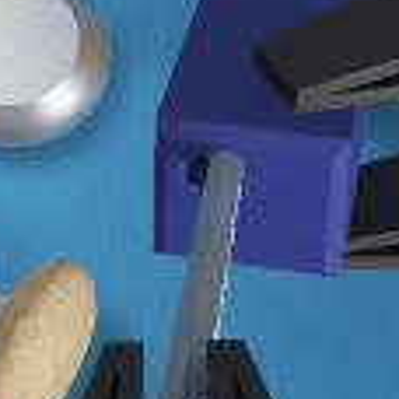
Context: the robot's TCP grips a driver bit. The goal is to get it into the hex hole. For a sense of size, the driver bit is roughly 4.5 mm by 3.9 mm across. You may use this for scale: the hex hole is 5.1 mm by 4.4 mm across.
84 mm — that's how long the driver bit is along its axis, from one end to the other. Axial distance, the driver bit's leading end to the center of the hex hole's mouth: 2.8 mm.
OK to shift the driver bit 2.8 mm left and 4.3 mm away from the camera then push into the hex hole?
No. Tilt the driver bit's back end 15 degrees away from the camera, pivoting on its leading end. Turn it 2 degrees clockwise, as seen from its back end. Then make that move, and slide it straight in.

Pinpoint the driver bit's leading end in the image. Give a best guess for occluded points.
[226, 165]

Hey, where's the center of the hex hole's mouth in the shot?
[200, 174]

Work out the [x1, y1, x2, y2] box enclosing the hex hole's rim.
[182, 157, 218, 190]

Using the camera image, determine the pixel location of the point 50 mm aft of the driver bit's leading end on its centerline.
[194, 340]

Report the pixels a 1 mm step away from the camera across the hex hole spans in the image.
6.6

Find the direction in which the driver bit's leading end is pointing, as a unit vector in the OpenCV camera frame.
[0.10, -0.21, 0.97]

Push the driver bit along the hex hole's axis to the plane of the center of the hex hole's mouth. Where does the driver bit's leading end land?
[230, 153]
